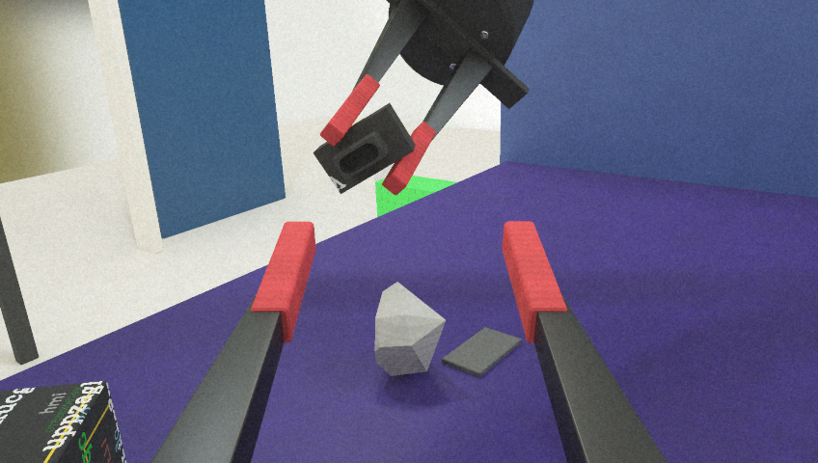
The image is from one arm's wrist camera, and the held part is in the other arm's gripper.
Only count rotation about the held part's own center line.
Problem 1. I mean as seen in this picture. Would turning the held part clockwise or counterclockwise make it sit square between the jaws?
Counterclockwise
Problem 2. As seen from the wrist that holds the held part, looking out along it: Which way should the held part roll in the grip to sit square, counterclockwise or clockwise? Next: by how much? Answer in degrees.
Clockwise, 18°
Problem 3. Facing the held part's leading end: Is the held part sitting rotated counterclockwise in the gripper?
No
